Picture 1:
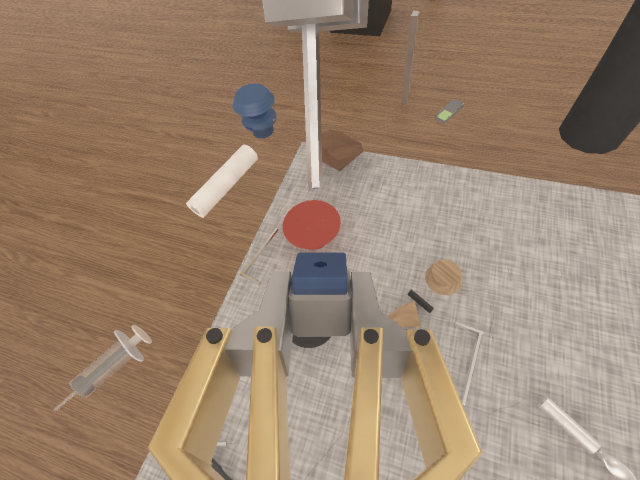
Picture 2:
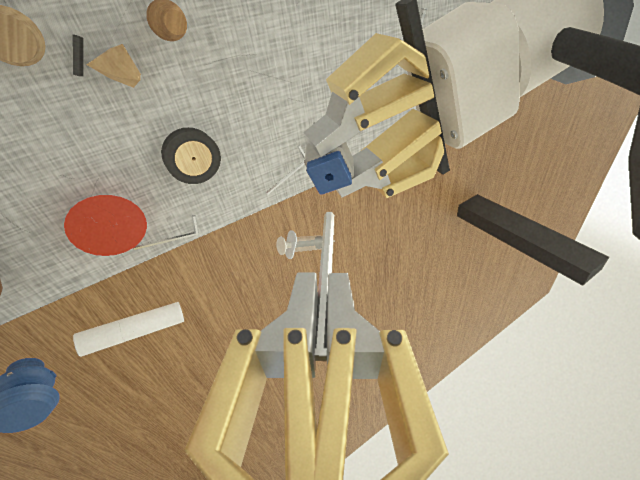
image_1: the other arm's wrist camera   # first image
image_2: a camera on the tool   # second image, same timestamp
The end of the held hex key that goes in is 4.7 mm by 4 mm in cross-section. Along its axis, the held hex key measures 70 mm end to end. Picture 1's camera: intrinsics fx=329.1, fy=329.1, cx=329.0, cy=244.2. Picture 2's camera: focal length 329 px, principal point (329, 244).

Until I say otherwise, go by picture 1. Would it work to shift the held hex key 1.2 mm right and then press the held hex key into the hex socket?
Not yet. Swing the held hex key's rear end 2.2° closer to the camera, pivoting on its tip. Turn it 22.7° counterclockwise, as seen from its rear end. Then make that move, and push it straight in.
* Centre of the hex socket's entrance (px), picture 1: (320, 263)
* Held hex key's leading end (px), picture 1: (315, 187)
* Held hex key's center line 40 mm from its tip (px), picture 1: (310, 40)
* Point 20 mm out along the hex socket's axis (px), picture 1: (319, 209)
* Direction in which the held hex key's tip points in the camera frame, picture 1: [0.01, 0.92, 0.38]
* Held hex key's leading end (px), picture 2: (329, 214)
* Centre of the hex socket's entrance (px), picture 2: (329, 177)
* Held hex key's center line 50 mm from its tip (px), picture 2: (323, 308)
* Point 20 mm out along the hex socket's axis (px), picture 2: (328, 202)
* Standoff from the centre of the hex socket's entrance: 27.4 mm
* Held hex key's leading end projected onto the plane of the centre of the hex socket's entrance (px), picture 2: (330, 179)
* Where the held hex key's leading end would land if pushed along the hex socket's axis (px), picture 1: (317, 263)
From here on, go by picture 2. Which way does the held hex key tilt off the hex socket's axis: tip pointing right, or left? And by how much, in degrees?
Right, 1.8°
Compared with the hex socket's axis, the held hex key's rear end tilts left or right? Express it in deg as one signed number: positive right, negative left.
-1.8
